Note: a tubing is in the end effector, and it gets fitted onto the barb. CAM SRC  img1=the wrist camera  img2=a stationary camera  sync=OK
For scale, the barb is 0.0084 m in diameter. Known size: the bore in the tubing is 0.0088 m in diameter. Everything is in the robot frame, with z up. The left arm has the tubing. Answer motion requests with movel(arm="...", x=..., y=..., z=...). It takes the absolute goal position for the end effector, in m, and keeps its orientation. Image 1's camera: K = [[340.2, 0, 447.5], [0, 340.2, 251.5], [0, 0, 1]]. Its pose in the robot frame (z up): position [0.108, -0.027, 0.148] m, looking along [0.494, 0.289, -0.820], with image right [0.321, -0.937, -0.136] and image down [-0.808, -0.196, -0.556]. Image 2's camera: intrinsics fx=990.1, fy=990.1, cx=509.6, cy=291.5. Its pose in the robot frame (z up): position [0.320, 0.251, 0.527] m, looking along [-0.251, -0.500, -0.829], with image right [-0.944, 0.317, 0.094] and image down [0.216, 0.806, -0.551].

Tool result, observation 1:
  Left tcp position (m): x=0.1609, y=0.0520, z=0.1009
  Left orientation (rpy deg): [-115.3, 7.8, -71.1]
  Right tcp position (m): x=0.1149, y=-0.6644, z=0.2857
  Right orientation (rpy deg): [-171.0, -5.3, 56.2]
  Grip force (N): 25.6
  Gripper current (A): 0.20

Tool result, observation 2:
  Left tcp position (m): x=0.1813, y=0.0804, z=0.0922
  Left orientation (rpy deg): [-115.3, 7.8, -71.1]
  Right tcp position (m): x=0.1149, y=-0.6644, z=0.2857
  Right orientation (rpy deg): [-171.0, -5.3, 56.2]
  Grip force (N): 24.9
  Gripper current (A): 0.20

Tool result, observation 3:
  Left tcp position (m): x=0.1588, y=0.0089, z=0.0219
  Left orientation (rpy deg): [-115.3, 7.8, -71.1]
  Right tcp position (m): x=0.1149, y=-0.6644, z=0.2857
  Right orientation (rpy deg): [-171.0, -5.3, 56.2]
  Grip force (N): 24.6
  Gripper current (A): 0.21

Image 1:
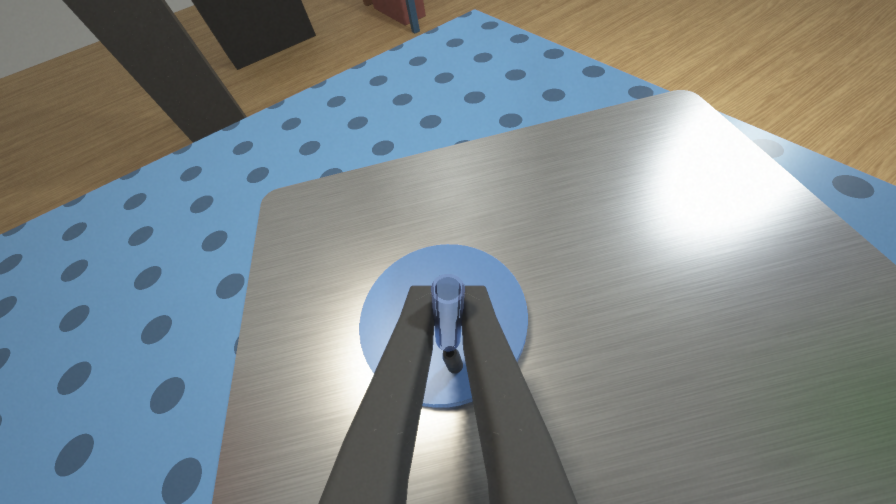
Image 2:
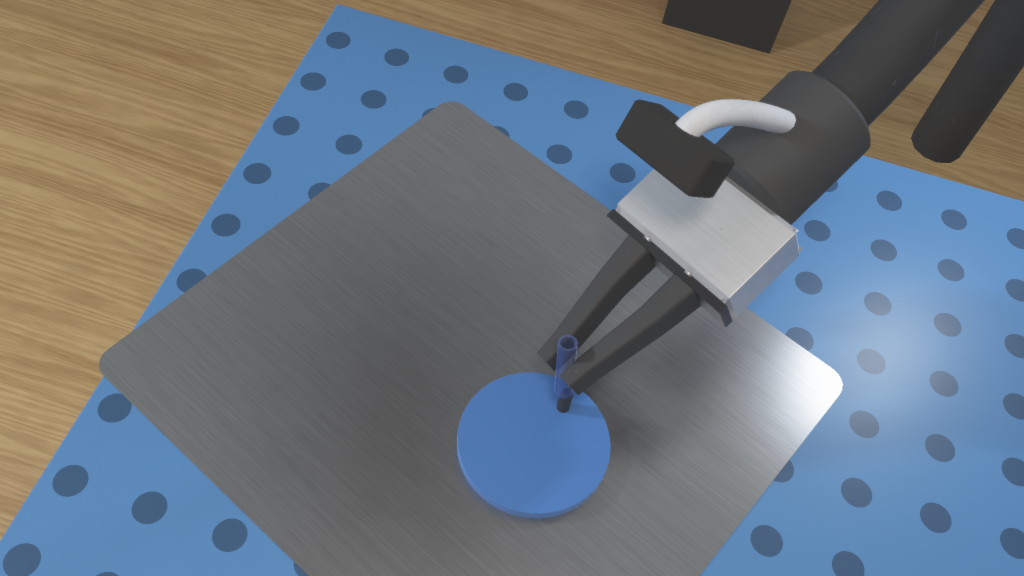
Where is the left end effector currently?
x=0.1588, y=0.0089, z=0.0219
